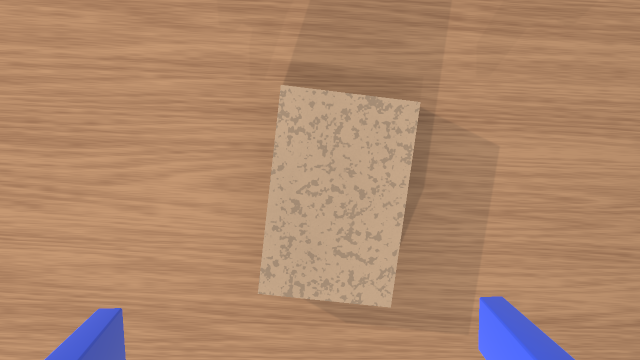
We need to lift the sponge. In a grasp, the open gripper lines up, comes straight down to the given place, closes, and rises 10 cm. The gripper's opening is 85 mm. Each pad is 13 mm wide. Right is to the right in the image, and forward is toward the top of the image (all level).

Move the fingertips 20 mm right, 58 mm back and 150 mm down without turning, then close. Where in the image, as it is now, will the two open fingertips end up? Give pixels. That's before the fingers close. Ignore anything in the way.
[255, 322] and [422, 316]

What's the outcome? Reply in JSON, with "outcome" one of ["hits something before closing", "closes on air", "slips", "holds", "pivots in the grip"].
{"outcome": "closes on air"}
